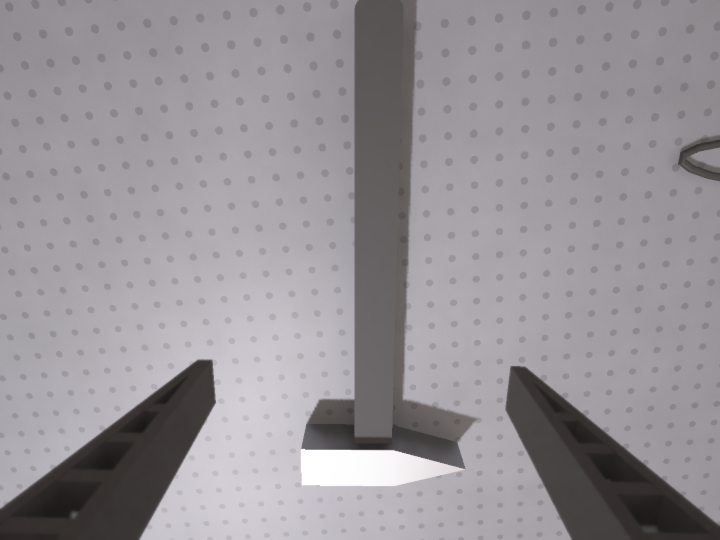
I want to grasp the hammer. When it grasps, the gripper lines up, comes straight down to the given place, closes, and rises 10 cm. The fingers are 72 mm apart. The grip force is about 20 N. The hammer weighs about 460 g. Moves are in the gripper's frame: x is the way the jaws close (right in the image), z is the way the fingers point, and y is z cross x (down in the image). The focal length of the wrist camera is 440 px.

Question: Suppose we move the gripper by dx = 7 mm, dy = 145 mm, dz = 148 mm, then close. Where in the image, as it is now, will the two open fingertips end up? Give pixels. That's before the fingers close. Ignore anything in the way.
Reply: (313, 462) and (423, 465)

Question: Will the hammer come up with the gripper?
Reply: No.
